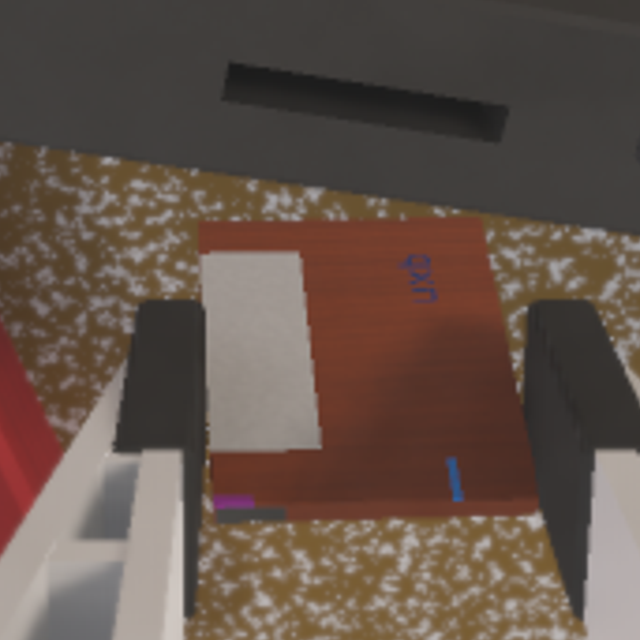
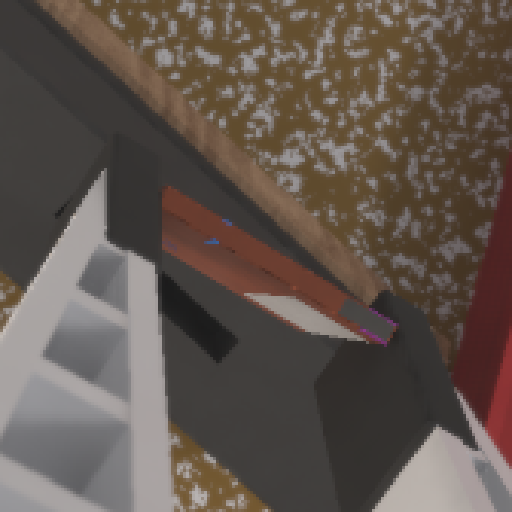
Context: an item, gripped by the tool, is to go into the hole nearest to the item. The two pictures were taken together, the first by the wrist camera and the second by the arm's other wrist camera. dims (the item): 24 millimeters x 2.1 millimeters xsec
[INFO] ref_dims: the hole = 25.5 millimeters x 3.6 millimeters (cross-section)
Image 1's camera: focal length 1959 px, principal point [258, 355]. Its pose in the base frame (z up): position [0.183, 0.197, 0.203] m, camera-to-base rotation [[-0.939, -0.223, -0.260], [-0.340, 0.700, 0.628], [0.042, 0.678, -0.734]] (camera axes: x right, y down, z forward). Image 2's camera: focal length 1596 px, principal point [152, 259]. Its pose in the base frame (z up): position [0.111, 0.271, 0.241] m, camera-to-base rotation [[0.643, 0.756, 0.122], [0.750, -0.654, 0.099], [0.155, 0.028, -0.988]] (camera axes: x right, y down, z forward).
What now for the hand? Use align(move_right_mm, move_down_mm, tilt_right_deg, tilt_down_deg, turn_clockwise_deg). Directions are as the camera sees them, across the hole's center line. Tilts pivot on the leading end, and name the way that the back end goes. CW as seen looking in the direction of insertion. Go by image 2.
align(-6.7, 3.9, -9, 12, 11)
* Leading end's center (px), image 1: [339, 227]
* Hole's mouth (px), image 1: [366, 103]
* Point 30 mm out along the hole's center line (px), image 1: [423, 254]
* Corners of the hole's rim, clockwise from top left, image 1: [228, 62], [510, 106], [500, 144], [220, 100]
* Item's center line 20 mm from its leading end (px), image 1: [361, 395]
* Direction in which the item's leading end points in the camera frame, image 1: [-0.06, -0.70, 0.71]
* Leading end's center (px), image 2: [209, 265]
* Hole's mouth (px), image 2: [147, 279]
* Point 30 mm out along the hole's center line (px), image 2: [144, 347]
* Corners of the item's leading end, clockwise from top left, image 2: [118, 199], [307, 313], [298, 330], [108, 216]
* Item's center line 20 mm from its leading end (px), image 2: [249, 265]
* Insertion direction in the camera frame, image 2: [0.01, -0.21, 0.98]
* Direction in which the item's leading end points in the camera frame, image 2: [-0.15, 0.00, 0.99]
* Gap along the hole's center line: 10.7 mm
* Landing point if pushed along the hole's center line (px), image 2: [206, 245]
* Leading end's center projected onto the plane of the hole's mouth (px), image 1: [323, 175]
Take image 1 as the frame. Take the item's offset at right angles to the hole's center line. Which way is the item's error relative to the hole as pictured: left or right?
Left
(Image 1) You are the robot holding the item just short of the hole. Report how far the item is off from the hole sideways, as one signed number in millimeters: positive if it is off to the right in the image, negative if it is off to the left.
-5.6 mm
